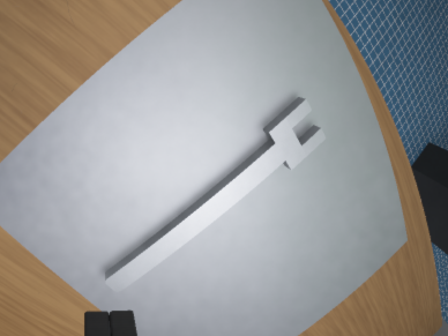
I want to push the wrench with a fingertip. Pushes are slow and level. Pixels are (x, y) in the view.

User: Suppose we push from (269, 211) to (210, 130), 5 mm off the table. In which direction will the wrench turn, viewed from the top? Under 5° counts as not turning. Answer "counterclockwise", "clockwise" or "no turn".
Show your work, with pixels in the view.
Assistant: In the view, it goes mostly up.
The center of mass is at (223, 195).
The push's line passes right of the center of mass.
Pushing up, right of the center of mass, turns it counterclockwise.
Answer: counterclockwise
